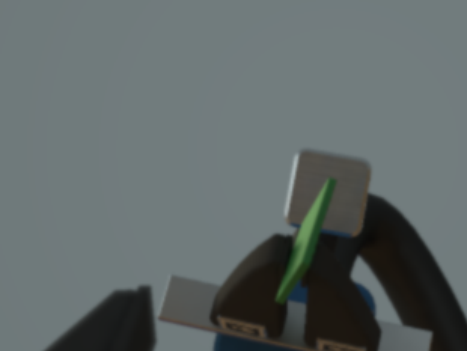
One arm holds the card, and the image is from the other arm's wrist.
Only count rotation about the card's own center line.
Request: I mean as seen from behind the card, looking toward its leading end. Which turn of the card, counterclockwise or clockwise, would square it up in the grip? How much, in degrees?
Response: 5° clockwise

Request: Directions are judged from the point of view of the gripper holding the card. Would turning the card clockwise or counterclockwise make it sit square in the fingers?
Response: clockwise

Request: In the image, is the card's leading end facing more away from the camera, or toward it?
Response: toward

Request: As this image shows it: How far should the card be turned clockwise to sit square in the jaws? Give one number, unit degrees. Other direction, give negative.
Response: -5
